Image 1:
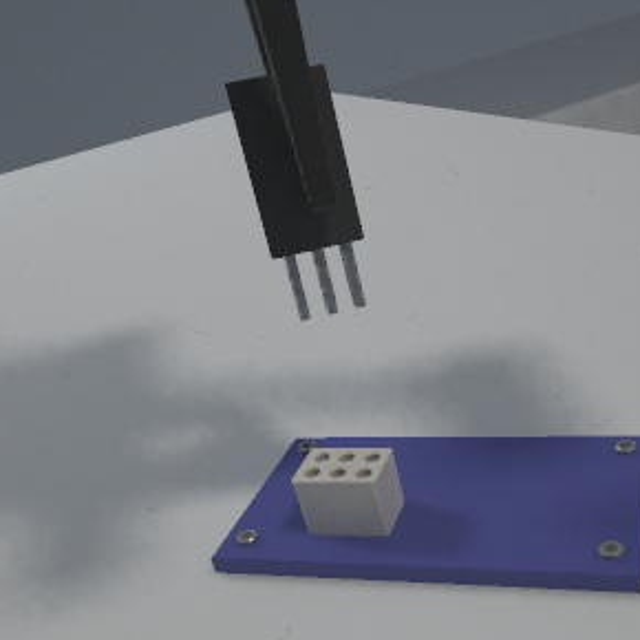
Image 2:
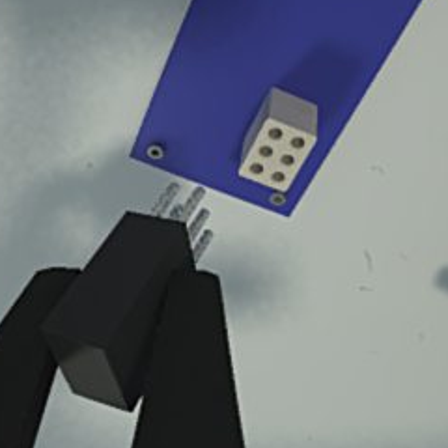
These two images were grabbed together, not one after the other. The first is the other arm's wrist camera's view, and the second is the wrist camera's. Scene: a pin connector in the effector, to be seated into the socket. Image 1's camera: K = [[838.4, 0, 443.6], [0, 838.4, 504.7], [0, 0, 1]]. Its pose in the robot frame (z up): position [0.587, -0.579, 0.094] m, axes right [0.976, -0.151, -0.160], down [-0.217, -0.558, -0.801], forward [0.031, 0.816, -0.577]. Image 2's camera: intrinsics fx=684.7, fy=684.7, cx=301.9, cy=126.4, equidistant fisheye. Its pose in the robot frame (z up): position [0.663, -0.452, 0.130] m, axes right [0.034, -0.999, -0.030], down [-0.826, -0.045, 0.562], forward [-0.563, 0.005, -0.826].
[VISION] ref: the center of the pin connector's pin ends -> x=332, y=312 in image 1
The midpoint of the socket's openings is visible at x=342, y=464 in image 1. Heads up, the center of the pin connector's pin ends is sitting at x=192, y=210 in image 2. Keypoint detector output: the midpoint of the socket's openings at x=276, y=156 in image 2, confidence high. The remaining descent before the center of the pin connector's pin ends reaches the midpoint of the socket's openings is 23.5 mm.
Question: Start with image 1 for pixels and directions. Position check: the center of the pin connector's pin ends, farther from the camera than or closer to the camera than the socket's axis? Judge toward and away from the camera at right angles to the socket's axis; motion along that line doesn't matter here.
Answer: farther

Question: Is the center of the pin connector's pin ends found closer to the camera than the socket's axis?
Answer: no

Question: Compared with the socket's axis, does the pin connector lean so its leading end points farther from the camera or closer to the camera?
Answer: closer

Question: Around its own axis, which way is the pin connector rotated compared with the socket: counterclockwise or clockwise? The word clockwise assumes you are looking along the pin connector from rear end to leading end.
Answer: counterclockwise

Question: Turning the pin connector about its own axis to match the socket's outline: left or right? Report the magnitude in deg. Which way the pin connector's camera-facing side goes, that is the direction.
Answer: left, 28.5 degrees

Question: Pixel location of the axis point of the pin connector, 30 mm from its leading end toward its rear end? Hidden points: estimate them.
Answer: x=288, y=136

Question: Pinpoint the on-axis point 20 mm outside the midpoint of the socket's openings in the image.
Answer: x=315, y=367

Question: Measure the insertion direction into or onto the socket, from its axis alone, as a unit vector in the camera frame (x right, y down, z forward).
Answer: [0.16, 0.80, 0.58]

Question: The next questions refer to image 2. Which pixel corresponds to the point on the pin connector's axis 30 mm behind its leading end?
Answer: x=113, y=330

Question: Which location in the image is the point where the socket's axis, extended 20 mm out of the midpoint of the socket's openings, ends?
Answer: x=270, y=219

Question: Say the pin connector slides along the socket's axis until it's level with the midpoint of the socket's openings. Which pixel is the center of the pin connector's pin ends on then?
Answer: x=209, y=136

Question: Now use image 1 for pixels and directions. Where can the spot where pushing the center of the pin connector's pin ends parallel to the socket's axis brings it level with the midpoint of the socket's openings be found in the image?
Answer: x=360, y=422

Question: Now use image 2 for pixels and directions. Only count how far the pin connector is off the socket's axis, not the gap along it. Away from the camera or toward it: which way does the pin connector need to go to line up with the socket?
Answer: away

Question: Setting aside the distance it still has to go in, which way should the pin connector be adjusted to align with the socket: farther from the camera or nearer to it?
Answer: Farther
